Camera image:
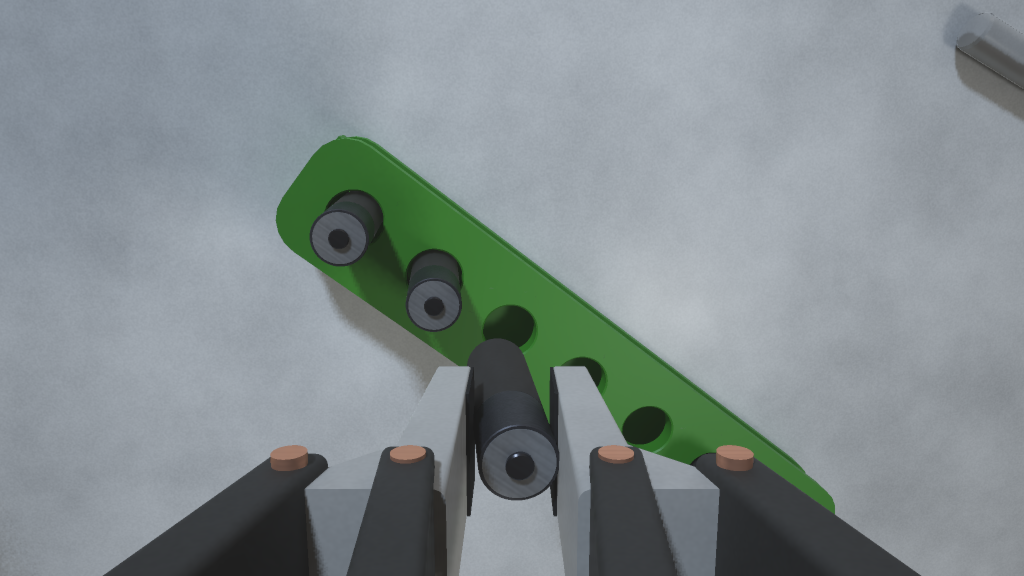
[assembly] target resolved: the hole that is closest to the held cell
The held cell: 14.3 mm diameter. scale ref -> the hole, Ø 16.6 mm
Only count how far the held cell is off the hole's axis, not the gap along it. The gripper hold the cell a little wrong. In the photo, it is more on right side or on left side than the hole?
Left side
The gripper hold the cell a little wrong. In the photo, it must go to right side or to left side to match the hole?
Right side
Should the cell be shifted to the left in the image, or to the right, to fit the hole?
It should be shifted to the right.
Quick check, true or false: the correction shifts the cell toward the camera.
False
